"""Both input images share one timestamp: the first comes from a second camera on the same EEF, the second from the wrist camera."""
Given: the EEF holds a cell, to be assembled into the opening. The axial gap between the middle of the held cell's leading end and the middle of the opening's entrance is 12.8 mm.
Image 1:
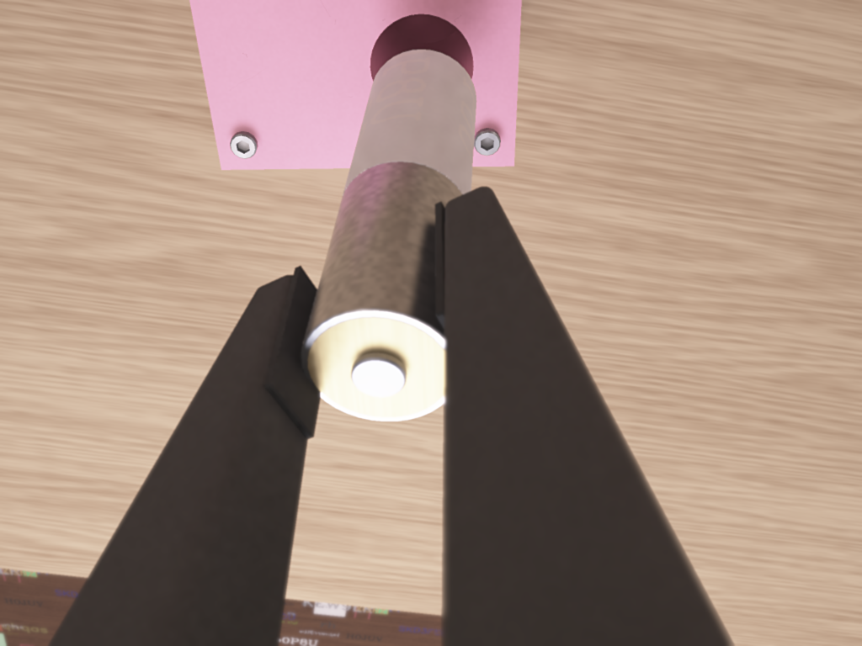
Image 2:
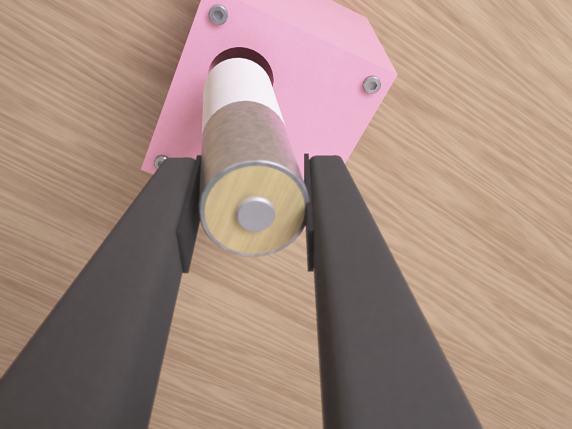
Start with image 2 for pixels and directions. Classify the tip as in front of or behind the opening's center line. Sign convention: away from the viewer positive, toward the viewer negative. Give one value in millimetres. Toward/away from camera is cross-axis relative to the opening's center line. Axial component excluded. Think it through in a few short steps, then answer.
Image 2: tip at (238, 92), opening at (240, 80)
Image 1: tip at (423, 99), opening at (421, 67)
Let g be the gap along the axis, d the offset away from image 2's camera, and s the offset to the right in image 2
s ≈ -0.2 mm
In image 2 it looks 3.3 mm out along the axis: 0.35 g + 0.94 d = 3.3
In image 1 it looks 5.3 mm out along the axis: 0.33 g - 0.89 d + 0.32 s = 5.3
Solving: g = 12.8 mm, d = -1.3 mm
=> -1.3
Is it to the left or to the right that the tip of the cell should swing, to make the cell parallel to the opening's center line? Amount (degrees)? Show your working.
Tip at (238, 92)
50 mm back along its center line: (249, 172)
If it were straight, that would be at (224, 190)
The difference has a component of 22.6 px to the right
At about 5.3 px/mm, that's 22.6 / 5.3 = 4.3 mm
Its tail end leans asin(4.3 / 50) = 5° that way, so its tip points to the left
=> Right, 5 degrees
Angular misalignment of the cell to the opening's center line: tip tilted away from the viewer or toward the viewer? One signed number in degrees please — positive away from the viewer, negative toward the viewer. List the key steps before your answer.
Tip at (238, 92)
50 mm back along its center line: (249, 172)
If it were straight, that would be at (224, 190)
The difference has a component of 20.4 px toward the viewer
At about 4.52 px/mm, that's 20.4 / 4.52 = 4.5 mm
Its tail end leans asin(4.5 / 50) = 5° that way, so its tip points away from the viewer
=> +5
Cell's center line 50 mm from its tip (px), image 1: (393, 286)
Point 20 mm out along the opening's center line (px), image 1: (419, 108)
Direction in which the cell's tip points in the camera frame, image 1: [0.07, -0.68, 0.73]
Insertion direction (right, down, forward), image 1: [0.01, -0.59, 0.80]
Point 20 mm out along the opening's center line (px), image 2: (236, 107)
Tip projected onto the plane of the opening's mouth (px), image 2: (240, 75)
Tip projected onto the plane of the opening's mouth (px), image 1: (425, 73)
